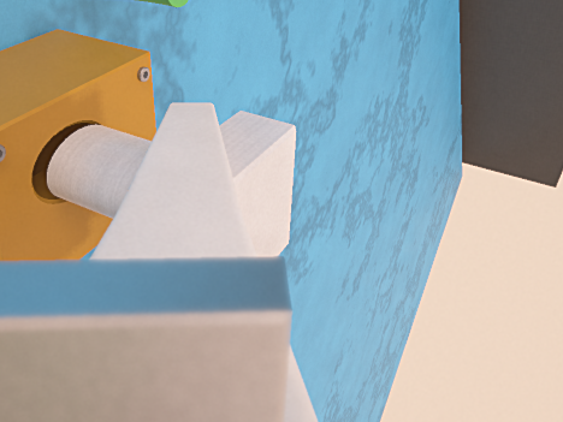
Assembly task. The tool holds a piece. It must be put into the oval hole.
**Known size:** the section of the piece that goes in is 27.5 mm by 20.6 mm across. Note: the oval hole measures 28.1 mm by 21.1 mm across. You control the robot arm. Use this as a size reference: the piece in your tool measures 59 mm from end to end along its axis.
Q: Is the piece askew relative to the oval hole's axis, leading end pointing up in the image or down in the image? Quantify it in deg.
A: 0°

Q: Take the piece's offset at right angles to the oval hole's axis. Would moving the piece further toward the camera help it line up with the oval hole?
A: Yes

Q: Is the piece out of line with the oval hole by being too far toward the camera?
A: No

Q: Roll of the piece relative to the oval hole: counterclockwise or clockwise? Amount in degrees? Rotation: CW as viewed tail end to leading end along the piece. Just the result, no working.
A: clockwise, 1°

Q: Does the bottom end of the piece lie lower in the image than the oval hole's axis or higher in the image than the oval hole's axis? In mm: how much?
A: higher, 1.1 mm

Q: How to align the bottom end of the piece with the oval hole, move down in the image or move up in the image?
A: down
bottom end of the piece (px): (82, 161)
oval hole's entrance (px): (72, 161)
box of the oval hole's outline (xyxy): [34, 123, 106, 200]
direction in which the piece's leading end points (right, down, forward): [-0.88, -0.27, 0.40]
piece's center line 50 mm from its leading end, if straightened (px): (229, 213)
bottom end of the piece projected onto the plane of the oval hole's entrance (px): (82, 160)
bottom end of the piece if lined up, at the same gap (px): (73, 161)
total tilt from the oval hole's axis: 0°
